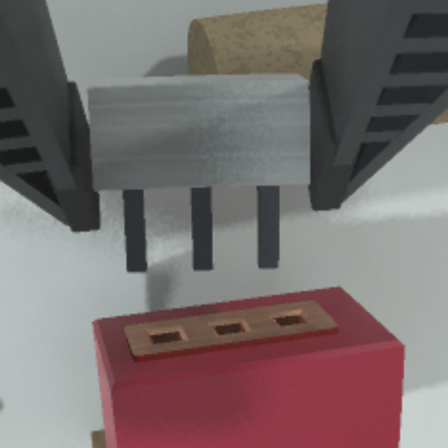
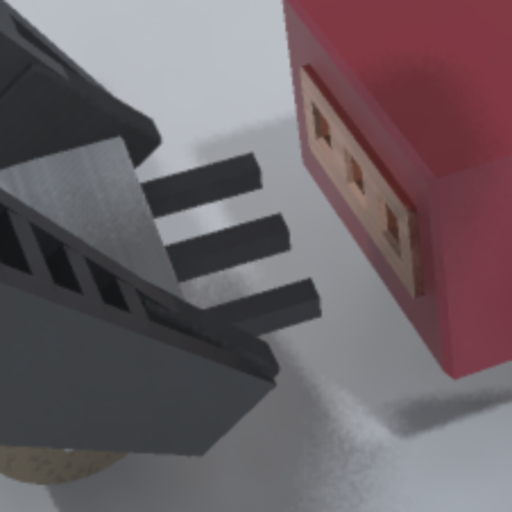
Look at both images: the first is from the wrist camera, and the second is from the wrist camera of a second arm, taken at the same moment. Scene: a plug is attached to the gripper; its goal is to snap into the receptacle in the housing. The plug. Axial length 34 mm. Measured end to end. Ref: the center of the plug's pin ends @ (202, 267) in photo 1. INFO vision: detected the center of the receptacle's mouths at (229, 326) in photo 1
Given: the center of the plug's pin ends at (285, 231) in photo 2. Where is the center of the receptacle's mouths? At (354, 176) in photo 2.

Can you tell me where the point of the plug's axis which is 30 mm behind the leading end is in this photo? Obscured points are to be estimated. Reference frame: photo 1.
(198, 103)
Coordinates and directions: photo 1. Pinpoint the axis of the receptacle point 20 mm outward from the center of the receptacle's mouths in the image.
(224, 222)
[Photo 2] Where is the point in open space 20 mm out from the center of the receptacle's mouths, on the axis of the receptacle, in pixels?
(211, 221)
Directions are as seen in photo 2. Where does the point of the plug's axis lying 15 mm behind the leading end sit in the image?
(174, 263)
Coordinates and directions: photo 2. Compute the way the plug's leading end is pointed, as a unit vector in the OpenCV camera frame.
[0.94, -0.23, 0.26]
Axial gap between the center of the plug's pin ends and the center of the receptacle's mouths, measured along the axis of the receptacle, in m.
0.0114 m
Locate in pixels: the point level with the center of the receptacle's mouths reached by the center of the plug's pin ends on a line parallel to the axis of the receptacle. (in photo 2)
(367, 205)
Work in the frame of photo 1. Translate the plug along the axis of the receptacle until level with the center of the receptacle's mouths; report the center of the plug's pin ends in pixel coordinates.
(206, 325)
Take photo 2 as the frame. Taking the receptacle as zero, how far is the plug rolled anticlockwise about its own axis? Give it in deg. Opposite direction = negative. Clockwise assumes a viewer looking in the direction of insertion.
-10.2
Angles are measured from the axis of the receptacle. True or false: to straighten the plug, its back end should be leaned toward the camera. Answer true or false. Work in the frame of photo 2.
true
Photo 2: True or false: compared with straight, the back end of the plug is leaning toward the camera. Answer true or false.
false
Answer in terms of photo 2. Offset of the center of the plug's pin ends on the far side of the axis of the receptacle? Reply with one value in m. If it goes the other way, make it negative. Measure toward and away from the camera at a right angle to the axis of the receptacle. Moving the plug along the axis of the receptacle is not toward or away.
-0.0019
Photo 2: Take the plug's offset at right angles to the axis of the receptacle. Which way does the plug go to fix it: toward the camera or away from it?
Away from the camera, 1.9 mm.
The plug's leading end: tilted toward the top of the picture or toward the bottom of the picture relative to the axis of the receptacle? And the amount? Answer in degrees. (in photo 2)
Down, 1.3°
